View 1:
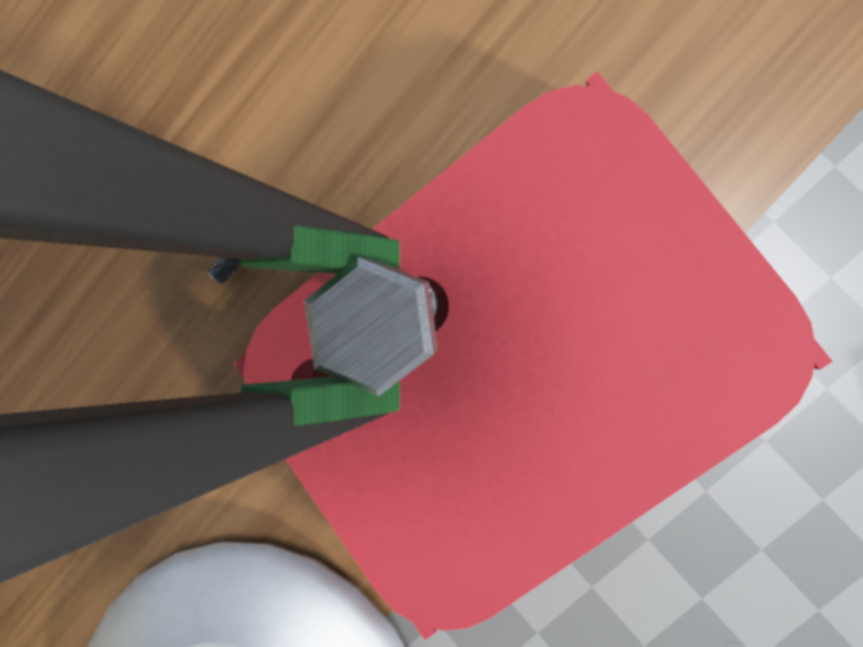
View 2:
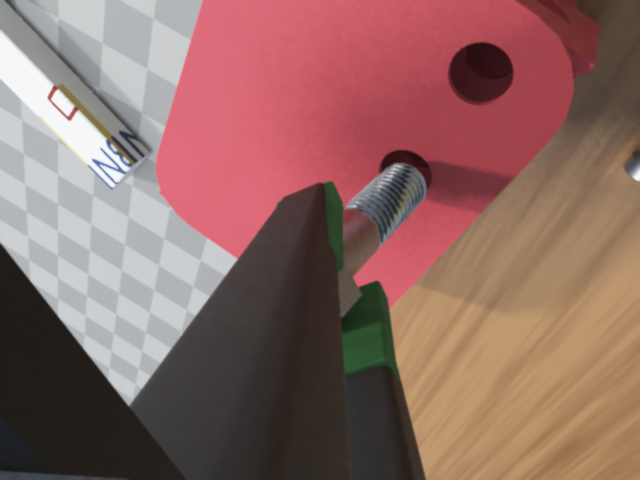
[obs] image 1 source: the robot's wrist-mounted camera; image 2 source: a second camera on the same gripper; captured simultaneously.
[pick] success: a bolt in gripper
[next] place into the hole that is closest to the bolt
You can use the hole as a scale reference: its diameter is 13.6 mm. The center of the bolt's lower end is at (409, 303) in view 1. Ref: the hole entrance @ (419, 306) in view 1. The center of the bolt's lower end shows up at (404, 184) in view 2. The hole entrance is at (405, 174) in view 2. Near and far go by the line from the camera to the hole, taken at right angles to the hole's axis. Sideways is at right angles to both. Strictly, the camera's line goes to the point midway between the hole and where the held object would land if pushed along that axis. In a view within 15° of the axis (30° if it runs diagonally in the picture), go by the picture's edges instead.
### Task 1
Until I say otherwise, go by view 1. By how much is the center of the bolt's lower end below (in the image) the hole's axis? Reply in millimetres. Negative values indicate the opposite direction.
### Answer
-1
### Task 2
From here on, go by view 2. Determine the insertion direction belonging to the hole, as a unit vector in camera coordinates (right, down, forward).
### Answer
[0.40, -0.56, 0.72]
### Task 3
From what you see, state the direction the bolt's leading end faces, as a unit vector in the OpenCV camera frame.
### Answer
[0.52, -0.49, 0.70]
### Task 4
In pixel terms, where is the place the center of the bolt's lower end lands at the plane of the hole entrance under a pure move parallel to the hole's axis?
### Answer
(409, 176)
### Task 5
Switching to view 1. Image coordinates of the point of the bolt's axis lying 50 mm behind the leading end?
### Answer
(367, 327)
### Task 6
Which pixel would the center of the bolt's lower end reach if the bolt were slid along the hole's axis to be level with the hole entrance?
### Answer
(414, 303)
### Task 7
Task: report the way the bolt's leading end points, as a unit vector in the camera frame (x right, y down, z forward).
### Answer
[0.10, -0.10, 0.99]
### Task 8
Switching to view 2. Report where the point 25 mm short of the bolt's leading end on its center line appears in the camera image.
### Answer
(355, 233)
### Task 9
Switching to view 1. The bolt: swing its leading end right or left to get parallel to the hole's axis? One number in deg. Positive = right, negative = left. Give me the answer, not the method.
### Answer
6
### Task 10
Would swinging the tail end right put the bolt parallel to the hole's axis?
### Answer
No
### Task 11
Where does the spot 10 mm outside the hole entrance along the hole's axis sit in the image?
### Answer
(408, 305)
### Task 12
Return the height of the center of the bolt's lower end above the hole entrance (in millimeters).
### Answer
4 mm
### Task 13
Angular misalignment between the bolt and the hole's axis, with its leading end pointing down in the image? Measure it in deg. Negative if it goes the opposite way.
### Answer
-6
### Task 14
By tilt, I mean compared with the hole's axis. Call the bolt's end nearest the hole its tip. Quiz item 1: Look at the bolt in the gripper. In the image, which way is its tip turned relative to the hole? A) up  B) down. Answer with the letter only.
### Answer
A
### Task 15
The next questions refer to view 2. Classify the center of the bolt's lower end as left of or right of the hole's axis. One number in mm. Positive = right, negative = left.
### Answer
1
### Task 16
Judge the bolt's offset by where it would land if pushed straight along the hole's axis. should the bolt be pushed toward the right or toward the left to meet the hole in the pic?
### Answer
toward the left
